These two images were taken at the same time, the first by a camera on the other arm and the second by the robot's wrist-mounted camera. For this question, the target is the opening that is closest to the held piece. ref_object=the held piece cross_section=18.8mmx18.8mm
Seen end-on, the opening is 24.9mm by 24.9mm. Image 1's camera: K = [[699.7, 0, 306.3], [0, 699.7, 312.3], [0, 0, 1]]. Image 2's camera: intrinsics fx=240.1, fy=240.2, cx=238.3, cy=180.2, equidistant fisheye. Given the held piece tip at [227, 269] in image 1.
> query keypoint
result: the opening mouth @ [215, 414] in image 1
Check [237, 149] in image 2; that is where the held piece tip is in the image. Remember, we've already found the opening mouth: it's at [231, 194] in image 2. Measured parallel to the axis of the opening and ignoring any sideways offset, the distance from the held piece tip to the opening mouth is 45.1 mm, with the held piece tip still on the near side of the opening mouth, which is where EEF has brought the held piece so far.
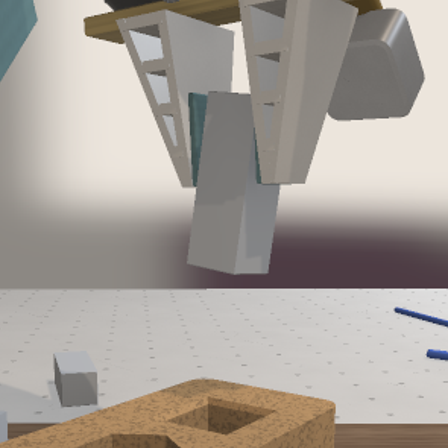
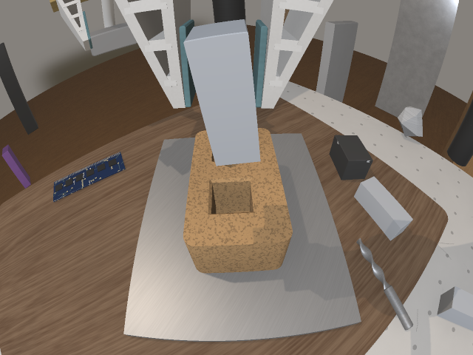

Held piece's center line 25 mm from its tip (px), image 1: [238, 191]
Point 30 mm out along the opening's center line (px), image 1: [216, 321]
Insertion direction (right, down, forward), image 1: [-0.03, 0.99, 0.16]
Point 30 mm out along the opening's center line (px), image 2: [229, 157]
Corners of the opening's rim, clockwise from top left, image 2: [212, 180], [250, 179], [253, 209], [211, 211]
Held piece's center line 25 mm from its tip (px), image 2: [229, 101]
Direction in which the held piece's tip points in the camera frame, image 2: [0.12, 0.63, 0.77]
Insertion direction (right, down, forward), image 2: [0.02, 0.69, 0.73]
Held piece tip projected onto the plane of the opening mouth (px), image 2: [239, 209]
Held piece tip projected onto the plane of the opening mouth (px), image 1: [226, 403]

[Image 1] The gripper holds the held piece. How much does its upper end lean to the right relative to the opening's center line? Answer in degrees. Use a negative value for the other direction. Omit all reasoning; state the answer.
7

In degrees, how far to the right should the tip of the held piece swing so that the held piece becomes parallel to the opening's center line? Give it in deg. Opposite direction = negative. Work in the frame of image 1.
7

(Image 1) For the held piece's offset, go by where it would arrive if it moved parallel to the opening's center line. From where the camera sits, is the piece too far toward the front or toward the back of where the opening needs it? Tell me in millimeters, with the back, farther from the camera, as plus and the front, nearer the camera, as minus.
+11.8 mm

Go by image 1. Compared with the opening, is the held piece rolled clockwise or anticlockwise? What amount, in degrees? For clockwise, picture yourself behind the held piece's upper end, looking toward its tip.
Clockwise, 1°

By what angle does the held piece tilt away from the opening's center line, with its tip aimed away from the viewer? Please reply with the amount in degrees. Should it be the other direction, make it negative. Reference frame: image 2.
3

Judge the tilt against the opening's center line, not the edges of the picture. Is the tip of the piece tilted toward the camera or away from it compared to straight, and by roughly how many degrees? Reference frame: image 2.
Away from the camera, 3°
